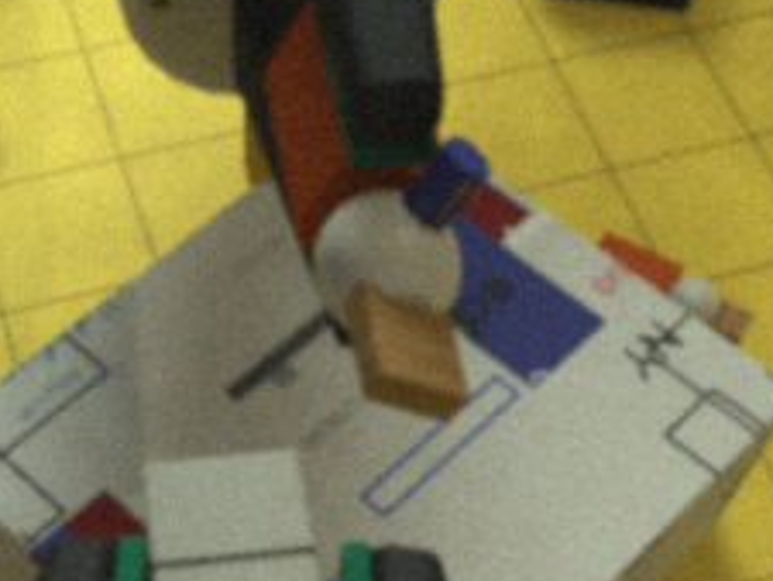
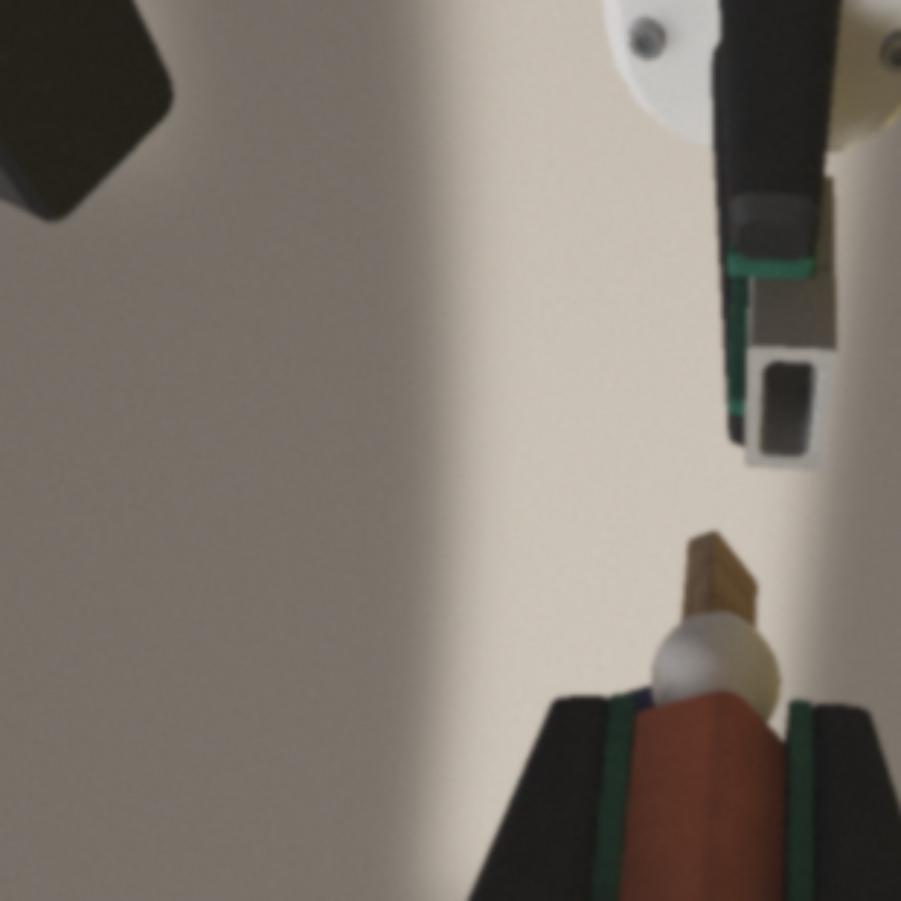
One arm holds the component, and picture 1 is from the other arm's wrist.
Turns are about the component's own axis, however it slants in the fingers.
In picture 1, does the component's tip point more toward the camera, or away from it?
Toward
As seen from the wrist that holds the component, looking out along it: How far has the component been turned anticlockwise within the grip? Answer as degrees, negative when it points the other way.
30
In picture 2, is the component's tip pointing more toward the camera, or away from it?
Away
